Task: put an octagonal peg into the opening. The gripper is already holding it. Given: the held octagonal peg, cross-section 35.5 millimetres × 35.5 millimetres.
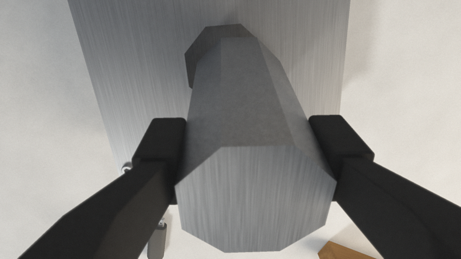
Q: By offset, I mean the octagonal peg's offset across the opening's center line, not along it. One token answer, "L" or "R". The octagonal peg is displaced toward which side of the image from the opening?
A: R

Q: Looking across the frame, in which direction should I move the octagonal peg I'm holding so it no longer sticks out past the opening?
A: To the left.

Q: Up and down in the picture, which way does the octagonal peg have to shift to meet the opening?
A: Up

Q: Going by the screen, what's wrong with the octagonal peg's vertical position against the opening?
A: It's low

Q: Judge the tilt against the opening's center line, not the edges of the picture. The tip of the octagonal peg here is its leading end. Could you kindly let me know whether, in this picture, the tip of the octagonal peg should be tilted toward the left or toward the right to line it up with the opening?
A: The tip should be tilted toward the left.

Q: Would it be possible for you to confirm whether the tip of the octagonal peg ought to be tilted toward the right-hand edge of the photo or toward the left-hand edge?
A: It ought to be tilted toward the left-hand edge.

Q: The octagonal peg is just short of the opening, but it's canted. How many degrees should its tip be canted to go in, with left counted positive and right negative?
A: +2°

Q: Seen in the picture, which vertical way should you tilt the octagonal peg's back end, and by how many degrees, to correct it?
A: Up, 8°

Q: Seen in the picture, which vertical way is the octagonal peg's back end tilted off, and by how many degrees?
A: Down, 8°

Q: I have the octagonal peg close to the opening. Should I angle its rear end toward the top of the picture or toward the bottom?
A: Top
